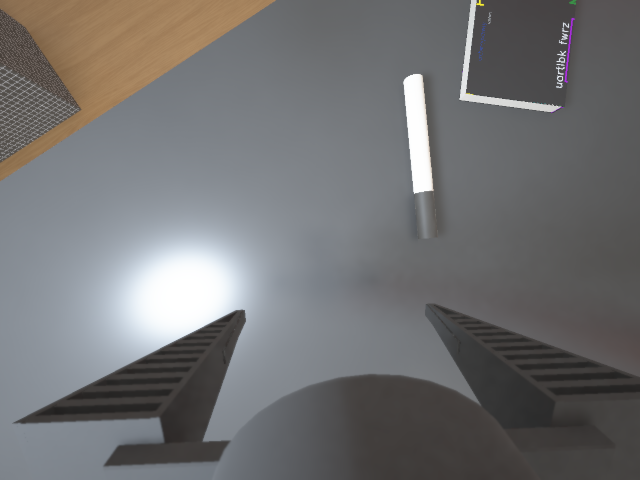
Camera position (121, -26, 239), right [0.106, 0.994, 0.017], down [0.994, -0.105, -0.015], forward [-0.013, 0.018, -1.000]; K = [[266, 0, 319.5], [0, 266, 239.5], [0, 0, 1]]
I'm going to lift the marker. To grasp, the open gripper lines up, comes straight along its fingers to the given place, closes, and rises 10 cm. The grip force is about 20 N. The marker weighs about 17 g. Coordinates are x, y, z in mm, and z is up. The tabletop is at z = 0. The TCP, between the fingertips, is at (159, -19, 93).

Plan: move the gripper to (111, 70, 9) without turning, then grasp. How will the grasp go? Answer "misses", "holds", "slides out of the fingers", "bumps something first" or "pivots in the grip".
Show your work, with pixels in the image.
Open fingertips: (367, 222) and (479, 219)
Their height above the table: 9 mm
Way in: clear.
The fingers overlap it by 9 mm from their tips.
Width at the pads: 16 mm
Once gripped, the pads press on it head-on.
Weight: about 17 g
Center of mass: (420, 159)
The pads can hold that.
Answer: holds

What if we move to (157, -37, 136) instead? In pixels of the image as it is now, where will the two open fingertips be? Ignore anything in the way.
(169, 345) and (423, 336)

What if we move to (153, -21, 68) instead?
(252, 295) and (404, 290)

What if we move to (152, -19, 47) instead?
(261, 288) and (397, 283)

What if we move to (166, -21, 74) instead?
(251, 319) and (409, 313)
